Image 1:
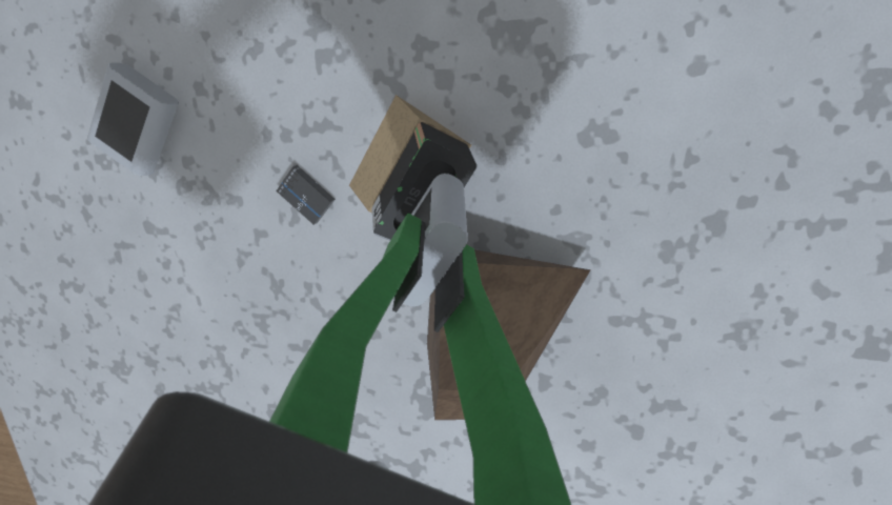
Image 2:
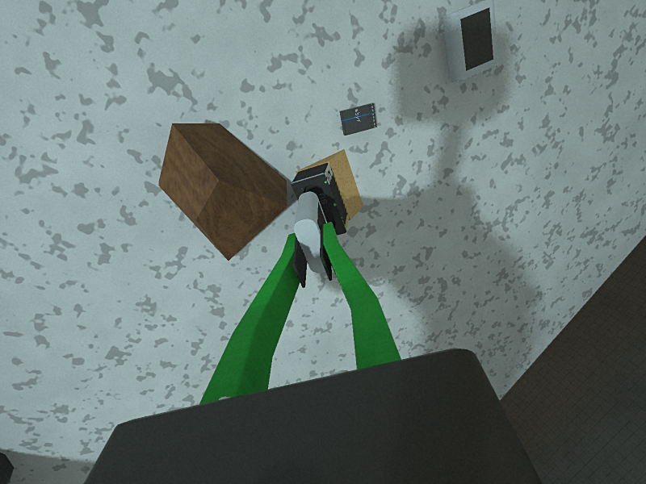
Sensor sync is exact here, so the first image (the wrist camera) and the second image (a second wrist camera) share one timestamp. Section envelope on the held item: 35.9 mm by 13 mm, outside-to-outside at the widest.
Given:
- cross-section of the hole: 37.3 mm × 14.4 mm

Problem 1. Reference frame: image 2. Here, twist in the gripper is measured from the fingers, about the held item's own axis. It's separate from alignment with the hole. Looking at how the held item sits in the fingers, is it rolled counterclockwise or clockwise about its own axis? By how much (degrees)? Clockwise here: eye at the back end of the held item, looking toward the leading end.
0°

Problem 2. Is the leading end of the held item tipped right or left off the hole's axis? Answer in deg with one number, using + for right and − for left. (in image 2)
-7

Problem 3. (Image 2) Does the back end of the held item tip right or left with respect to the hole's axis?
Right

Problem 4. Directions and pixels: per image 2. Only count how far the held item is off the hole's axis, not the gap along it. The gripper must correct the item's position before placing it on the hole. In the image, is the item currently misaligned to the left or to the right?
To the left

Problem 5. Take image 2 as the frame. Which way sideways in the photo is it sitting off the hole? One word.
left

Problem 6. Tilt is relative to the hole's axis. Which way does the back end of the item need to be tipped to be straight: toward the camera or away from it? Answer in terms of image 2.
The back end needs to be tipped away from the camera.

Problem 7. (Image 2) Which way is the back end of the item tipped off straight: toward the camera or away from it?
The back end is tipped toward the camera.

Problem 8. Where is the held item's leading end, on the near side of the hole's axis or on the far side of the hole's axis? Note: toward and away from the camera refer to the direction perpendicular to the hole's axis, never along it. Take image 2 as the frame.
Far side

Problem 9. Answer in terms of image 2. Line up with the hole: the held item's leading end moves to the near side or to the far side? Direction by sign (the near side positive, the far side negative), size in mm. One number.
1.4

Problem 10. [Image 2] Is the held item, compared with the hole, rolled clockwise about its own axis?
Yes
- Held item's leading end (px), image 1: (431, 212)
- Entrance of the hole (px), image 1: (424, 199)
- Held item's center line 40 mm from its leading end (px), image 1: (428, 262)
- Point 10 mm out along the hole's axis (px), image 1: (426, 211)
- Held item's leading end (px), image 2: (314, 216)
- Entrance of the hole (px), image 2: (319, 208)
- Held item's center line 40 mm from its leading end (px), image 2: (313, 245)
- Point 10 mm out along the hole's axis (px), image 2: (317, 215)
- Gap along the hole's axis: 9.4 mm
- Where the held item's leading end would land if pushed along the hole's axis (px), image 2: (316, 209)
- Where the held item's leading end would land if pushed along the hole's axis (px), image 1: (428, 201)
